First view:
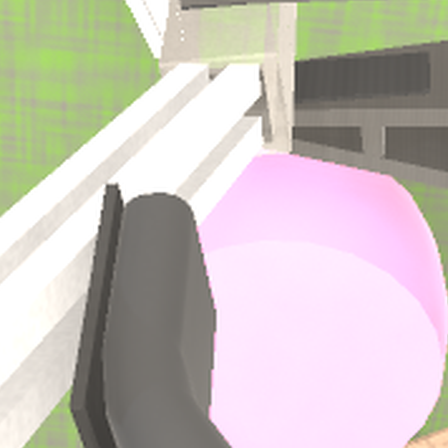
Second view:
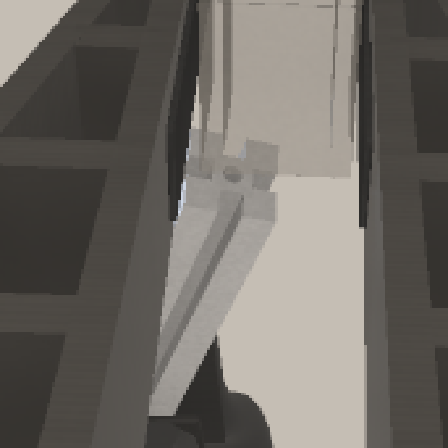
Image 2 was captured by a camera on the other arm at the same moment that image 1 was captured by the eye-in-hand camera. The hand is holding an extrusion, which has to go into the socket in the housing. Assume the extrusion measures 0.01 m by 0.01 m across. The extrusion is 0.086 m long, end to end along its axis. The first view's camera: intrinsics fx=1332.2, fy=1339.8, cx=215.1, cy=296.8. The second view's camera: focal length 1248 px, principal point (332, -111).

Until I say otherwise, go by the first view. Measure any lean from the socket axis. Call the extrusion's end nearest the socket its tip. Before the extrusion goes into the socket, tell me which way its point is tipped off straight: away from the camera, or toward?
Away

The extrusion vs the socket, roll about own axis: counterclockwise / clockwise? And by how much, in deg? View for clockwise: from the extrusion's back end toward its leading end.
Clockwise, 3 deg

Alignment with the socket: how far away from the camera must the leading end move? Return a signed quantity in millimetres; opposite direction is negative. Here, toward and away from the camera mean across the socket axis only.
4.8

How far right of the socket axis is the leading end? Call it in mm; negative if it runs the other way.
-0.7

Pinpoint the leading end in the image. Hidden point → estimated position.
(221, 104)

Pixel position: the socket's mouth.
(226, 110)

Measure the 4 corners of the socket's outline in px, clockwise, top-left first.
(177, 78), (262, 69), (273, 142), (191, 149)

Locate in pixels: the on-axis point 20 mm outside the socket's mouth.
(216, 204)

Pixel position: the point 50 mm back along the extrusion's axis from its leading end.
(66, 266)

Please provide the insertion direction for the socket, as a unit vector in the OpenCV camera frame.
[0.06, -0.65, 0.76]

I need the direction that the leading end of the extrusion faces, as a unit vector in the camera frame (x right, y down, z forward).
[0.28, -0.41, 0.87]

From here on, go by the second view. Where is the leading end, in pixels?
(232, 174)

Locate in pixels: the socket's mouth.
(279, 127)

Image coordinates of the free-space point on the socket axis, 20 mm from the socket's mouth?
(275, 263)

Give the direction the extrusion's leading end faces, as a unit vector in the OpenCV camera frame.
[0.32, -0.71, -0.62]

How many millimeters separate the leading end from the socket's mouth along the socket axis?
6.3 mm

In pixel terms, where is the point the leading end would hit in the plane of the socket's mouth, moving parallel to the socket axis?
(233, 129)

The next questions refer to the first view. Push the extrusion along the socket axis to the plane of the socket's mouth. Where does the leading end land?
(224, 77)

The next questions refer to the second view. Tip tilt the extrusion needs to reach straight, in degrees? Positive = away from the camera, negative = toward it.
+12°

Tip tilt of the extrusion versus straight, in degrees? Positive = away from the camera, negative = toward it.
-12°
